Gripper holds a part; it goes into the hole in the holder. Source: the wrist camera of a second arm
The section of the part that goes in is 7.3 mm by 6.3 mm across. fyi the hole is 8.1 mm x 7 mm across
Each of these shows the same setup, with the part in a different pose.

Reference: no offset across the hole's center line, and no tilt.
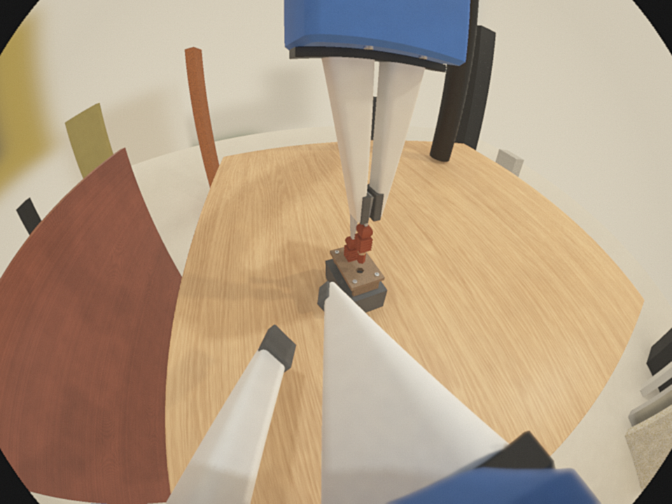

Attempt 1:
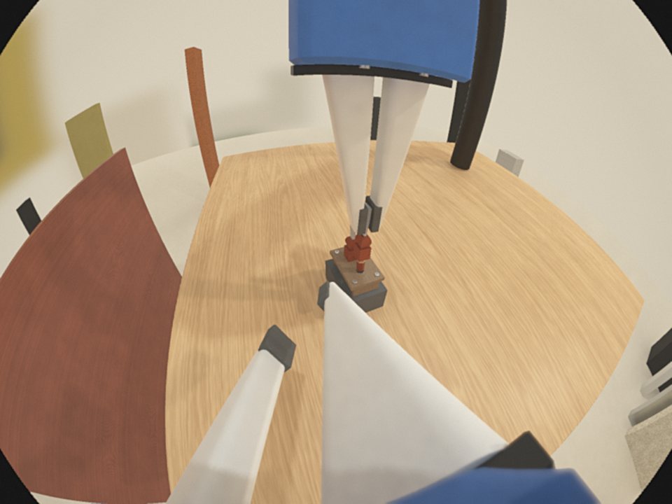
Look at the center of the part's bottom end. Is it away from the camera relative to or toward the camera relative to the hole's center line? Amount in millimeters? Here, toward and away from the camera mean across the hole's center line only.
0.1 mm away

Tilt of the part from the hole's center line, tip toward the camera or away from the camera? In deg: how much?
0°

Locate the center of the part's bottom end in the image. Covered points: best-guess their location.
(360, 268)

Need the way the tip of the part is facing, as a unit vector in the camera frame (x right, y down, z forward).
[-0.01, 0.74, 0.67]

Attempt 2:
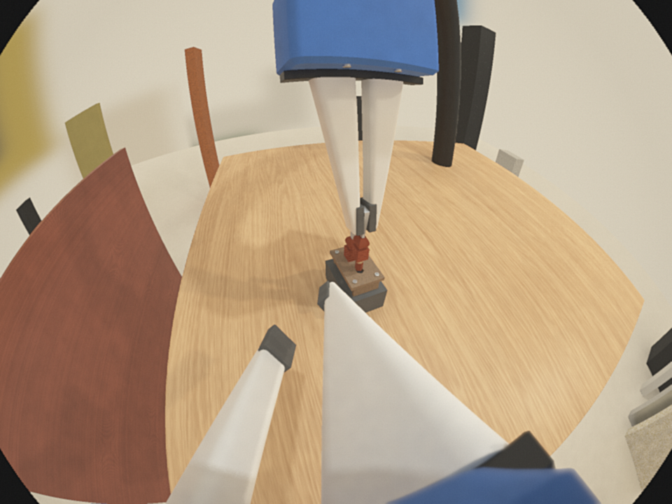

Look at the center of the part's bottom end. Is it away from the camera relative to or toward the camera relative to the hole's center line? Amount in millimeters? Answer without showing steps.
2.0 mm away

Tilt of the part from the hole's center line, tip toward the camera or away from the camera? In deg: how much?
3° away

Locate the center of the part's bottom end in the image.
(358, 268)

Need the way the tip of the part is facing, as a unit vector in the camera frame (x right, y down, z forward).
[0.00, 0.70, 0.71]

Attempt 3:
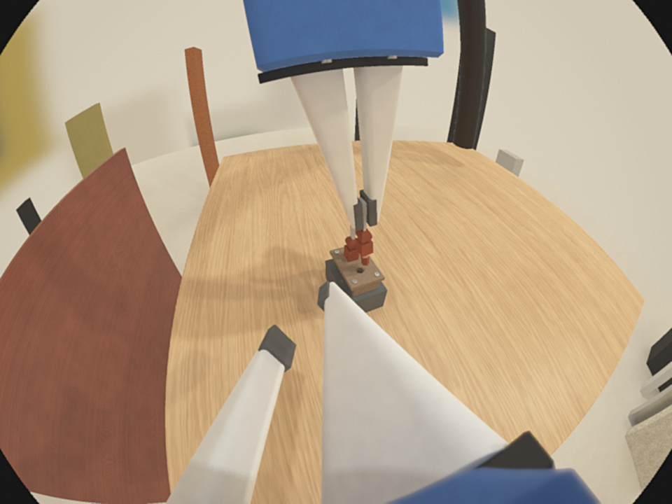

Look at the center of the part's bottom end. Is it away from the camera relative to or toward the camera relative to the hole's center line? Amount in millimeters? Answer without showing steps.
2.2 mm away

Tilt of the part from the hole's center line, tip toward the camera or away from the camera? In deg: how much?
4° away

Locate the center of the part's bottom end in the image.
(365, 263)

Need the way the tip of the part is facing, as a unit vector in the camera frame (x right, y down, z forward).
[0.12, 0.71, 0.70]
